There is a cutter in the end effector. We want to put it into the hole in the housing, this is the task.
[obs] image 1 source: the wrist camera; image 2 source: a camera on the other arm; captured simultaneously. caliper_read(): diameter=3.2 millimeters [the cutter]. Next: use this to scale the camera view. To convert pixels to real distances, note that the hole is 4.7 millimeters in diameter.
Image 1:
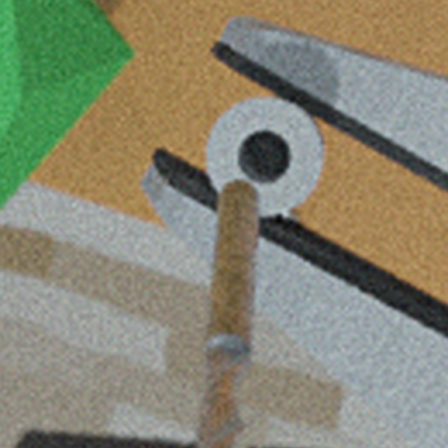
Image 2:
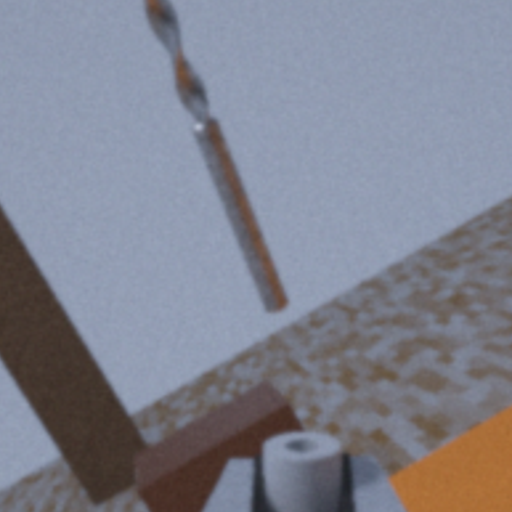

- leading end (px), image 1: [239, 196]
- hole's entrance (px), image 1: [264, 156]
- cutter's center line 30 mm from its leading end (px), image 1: [224, 400]
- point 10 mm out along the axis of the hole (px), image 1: [259, 161]
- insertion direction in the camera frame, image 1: [0.05, -0.16, 0.99]
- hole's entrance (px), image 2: [301, 445]
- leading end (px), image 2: [277, 307]
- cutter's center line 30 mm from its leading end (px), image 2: [184, 75]
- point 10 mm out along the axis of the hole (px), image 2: [300, 373]
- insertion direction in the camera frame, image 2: [0.03, 0.95, 0.30]
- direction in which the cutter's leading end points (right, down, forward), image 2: [0.35, 0.82, 0.46]
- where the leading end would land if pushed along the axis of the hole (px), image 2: [281, 446]
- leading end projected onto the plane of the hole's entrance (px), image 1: [250, 184]
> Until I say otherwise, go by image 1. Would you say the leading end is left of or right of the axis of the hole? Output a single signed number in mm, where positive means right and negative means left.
-1.2
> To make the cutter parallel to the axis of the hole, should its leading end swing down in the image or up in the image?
down
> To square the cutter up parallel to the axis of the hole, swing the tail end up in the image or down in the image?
up
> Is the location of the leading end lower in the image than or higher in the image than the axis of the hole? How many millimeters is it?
lower, 2.4 mm
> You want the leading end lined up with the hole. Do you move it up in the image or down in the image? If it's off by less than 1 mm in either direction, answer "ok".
up
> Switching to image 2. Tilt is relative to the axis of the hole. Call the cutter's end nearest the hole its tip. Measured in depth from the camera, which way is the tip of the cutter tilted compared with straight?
Away from the camera
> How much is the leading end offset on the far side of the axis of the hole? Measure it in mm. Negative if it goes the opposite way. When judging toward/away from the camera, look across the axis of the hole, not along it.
-0.1
